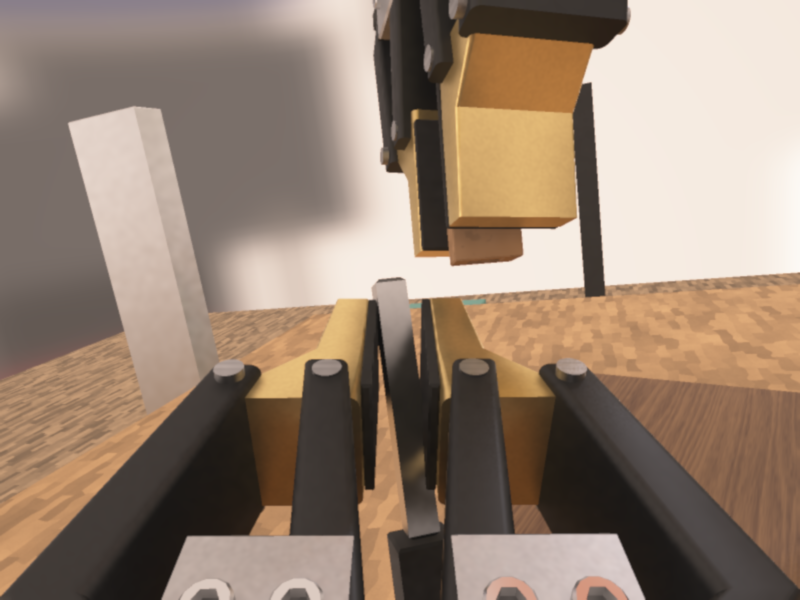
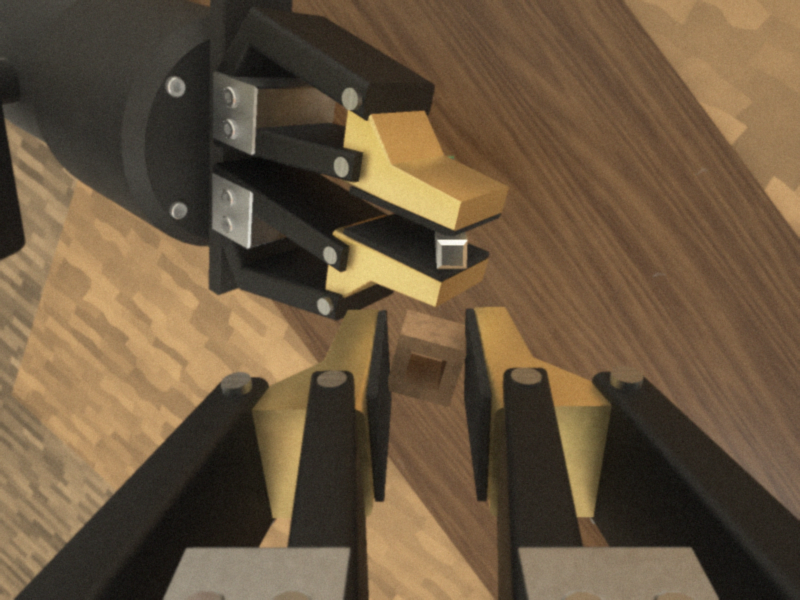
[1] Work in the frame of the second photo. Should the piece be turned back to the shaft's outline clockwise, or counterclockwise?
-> counterclockwise

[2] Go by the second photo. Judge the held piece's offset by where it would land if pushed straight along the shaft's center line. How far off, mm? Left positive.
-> 6.1 mm

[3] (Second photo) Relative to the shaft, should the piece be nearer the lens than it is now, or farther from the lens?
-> Nearer

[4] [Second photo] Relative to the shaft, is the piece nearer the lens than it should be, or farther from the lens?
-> Farther

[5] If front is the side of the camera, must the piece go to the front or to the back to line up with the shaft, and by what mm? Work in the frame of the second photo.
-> To the front, 19.6 mm.

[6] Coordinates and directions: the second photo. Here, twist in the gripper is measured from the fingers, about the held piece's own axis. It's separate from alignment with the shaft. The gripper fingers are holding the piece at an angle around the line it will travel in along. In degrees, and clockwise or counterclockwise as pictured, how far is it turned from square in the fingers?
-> 15 degrees, clockwise

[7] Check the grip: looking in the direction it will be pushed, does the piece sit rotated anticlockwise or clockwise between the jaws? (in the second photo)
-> It sits rotated clockwise between the jaws.

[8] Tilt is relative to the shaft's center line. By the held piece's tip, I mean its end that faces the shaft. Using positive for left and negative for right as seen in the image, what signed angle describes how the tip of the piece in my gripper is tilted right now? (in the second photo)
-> -6°

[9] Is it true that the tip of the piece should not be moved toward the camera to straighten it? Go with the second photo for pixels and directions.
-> Yes

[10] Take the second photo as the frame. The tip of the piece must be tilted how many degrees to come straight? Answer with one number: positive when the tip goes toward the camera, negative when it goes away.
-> -2°

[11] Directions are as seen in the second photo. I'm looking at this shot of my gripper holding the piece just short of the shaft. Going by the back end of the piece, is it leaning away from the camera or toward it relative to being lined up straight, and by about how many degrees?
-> Away from the camera, 2°
